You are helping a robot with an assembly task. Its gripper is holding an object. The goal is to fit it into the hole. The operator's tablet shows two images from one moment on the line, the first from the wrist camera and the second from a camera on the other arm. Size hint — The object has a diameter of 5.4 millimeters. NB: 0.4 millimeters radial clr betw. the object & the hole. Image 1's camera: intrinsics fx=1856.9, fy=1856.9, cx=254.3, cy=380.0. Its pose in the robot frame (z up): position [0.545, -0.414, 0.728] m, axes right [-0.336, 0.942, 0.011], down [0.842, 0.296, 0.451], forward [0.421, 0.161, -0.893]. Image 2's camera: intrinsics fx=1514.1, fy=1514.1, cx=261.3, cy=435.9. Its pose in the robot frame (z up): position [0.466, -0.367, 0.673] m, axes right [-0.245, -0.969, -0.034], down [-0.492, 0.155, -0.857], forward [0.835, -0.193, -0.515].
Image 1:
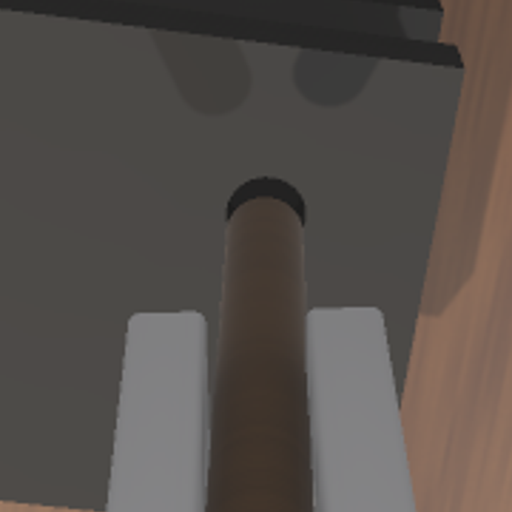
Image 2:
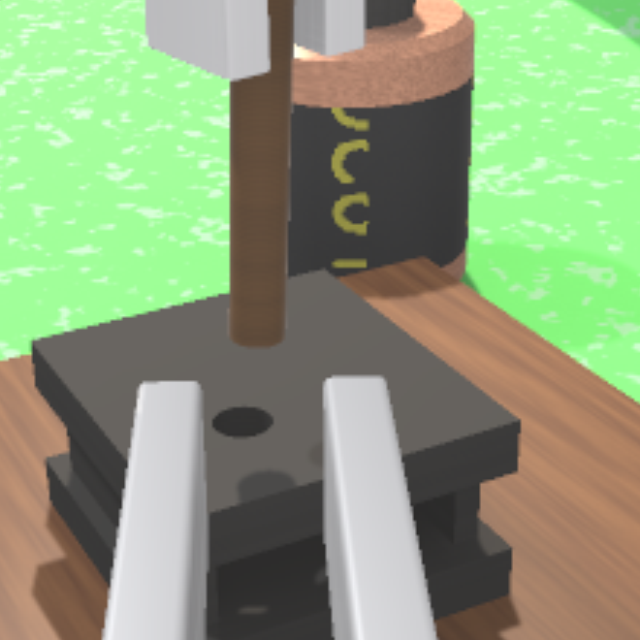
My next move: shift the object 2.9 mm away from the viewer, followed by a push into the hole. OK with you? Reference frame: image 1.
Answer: No. Swing the object's rear end 3° away from the viewer, pivoting on its tip. Then make that move, and push it straight in.
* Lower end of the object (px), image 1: [264, 234]
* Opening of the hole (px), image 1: [266, 214]
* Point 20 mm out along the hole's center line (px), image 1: [271, 326]
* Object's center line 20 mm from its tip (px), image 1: [262, 342]
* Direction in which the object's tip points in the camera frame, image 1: [0.01, -0.40, 0.92]
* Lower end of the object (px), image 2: [257, 334]
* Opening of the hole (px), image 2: [242, 421]
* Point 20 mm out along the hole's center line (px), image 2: [234, 236]
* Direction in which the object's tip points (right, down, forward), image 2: [-0.02, 0.84, 0.54]
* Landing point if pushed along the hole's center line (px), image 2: [261, 432]
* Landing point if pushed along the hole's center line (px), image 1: [262, 179]
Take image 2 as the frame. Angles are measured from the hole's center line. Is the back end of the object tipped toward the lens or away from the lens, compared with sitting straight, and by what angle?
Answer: Toward the lens, 2°
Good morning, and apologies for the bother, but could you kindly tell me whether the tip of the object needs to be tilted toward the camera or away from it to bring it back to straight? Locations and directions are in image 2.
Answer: Toward
